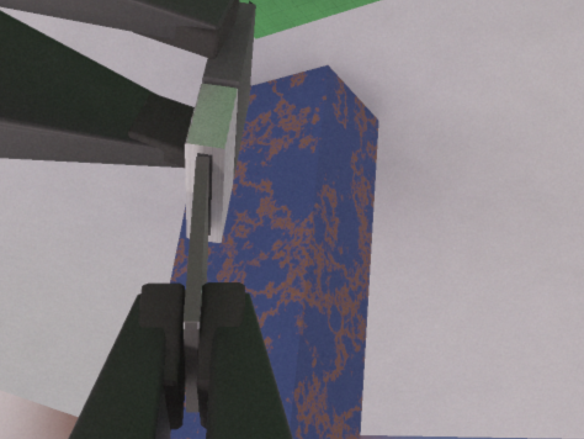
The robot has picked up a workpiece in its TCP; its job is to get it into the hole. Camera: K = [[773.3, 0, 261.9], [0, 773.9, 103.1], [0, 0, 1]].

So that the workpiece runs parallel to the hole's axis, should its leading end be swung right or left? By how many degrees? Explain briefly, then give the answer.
Leading end at [202, 205]
30 mm back along its center line: [192, 358]
If it were straight, that would be at [165, 369]
The difference has a component of 24.1 px right
At about 6.78 px/mm, that's 24.1 / 6.78 = 3.6 mm
Its rear end leans asin(3.6 / 30) = 7° that way, so its leading end points left
Answer: 7° right
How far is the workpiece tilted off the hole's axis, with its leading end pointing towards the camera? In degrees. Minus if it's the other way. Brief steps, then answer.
If it were straight, the workpiece would be seen about 56° from end-on
It's seen about 48° from end-on
Its rear end leans 56 - 48 = 8° closer to the camera, so its leading end points farther from the camera
Answer: -8
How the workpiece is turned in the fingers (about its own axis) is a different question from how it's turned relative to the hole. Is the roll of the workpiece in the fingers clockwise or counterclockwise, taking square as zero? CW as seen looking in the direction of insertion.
clockwise
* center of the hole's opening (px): [204, 197]
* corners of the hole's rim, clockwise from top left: [197, 152], [212, 155], [210, 235], [197, 233]
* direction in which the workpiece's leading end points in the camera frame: [-0.01, -0.64, 0.76]
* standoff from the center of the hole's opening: 1.8 mm
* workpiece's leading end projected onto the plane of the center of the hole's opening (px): [204, 196]
